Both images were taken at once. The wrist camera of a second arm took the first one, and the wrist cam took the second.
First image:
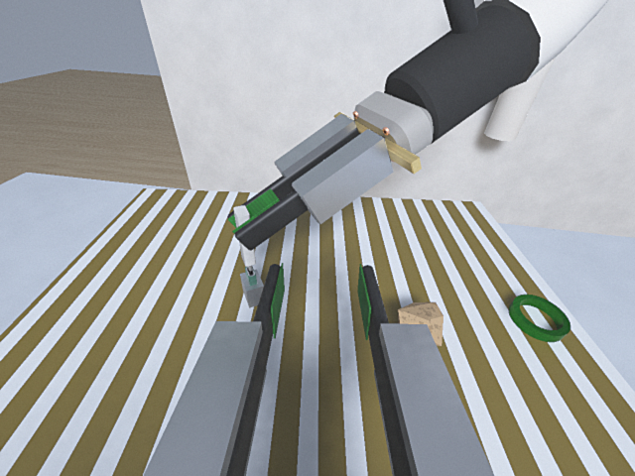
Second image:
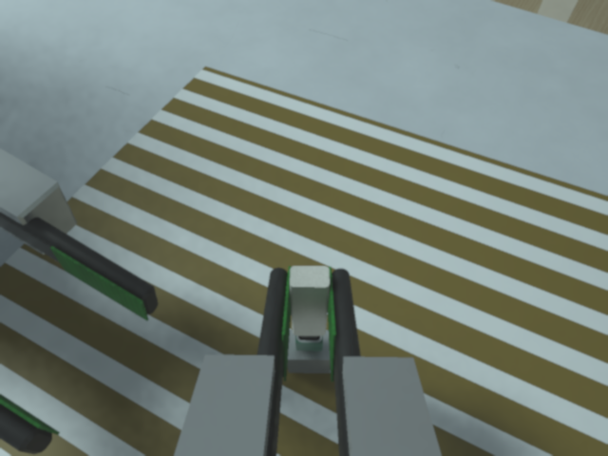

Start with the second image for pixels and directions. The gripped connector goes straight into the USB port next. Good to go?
Yes. It's lined up and straight, so slide it straight in.
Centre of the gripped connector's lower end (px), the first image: x=249, y=267
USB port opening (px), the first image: x=250, y=271
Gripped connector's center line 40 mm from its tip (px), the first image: x=243, y=222
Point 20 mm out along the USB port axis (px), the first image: x=247, y=250
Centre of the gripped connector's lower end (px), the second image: x=309, y=333
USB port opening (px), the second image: x=309, y=336
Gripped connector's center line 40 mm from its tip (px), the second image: x=309, y=288
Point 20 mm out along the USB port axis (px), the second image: x=309, y=317
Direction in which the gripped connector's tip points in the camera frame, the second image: [0.01, 0.56, 0.83]
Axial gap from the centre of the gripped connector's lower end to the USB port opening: 4 mm
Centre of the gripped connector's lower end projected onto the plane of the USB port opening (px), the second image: x=309, y=336
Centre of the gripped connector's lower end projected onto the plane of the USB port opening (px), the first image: x=250, y=271
